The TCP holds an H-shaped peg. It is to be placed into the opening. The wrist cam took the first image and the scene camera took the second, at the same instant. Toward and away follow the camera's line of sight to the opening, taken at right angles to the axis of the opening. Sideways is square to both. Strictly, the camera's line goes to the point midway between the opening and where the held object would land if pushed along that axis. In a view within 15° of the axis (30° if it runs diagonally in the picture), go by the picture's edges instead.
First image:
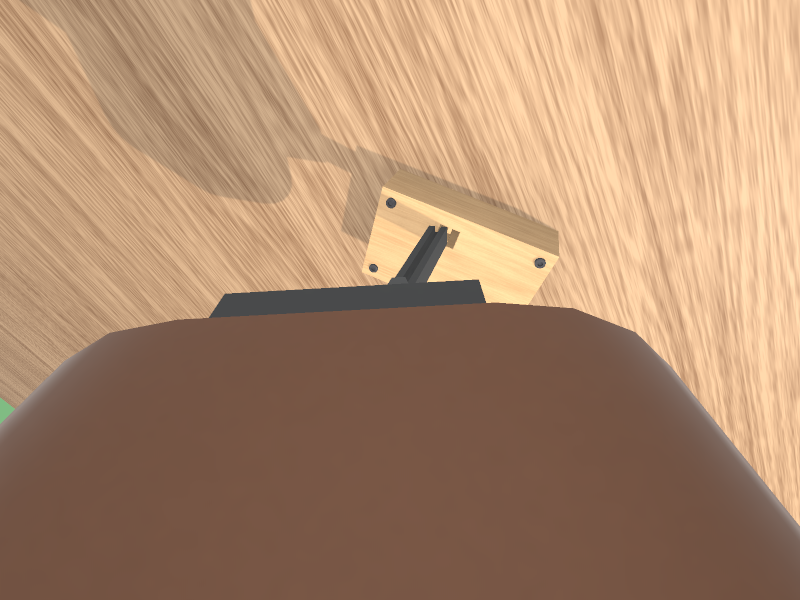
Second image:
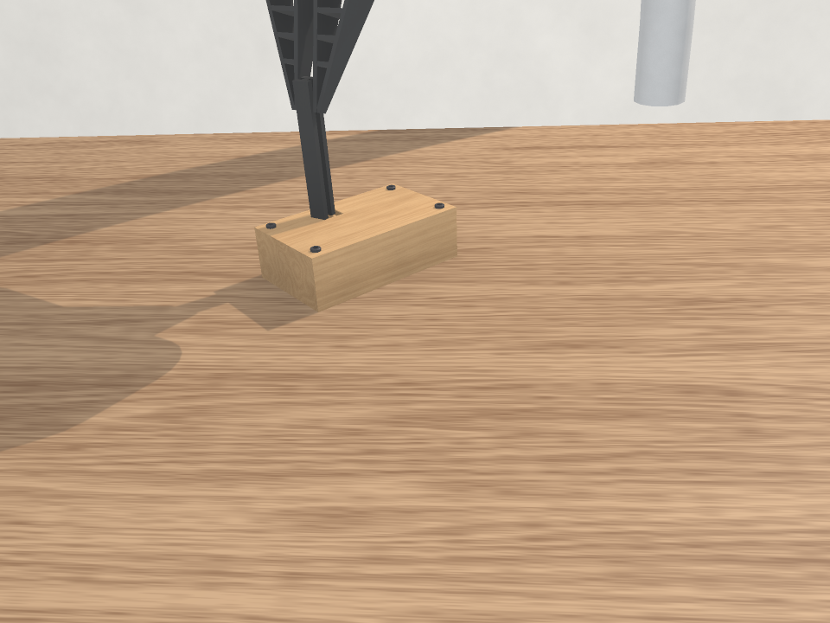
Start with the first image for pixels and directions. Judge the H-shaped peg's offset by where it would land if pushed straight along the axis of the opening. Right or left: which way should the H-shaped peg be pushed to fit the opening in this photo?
It should be pushed to the right.

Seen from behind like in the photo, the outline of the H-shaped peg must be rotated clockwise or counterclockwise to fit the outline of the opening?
clockwise
